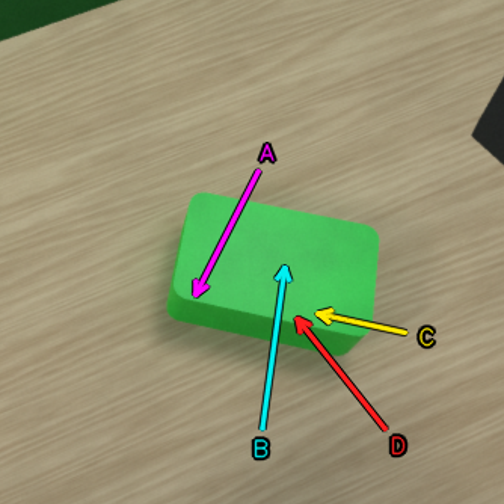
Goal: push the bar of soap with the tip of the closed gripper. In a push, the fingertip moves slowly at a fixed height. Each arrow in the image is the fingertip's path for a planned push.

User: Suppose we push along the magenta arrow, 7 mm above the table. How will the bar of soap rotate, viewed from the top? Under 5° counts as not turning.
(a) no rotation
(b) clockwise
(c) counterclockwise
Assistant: c
